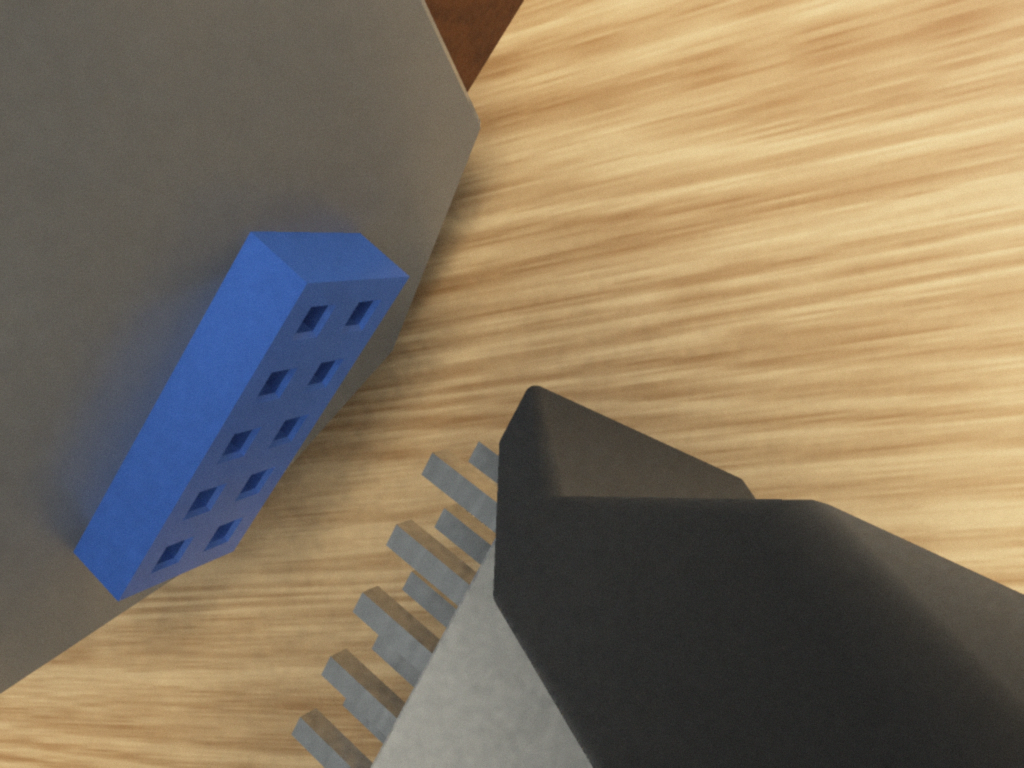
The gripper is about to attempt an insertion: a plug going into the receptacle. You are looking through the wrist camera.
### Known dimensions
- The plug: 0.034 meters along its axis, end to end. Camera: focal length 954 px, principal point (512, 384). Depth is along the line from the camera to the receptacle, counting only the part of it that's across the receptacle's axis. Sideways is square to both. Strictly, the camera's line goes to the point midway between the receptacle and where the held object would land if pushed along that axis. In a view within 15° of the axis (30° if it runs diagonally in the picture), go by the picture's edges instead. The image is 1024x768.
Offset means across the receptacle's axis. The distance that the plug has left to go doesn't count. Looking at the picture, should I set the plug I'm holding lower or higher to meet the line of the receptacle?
higher
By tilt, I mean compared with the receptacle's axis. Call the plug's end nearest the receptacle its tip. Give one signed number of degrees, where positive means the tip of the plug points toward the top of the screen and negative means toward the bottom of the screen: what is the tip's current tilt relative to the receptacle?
-4
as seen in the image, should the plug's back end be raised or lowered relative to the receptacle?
it should be lowered.
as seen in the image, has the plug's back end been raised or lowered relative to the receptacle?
it's been raised.
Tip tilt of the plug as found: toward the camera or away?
As found, the tip is tilted 10° away from the camera.
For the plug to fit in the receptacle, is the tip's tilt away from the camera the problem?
Yes
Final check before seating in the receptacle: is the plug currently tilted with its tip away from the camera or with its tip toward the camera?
It is tilted with its tip 10° away from the camera.
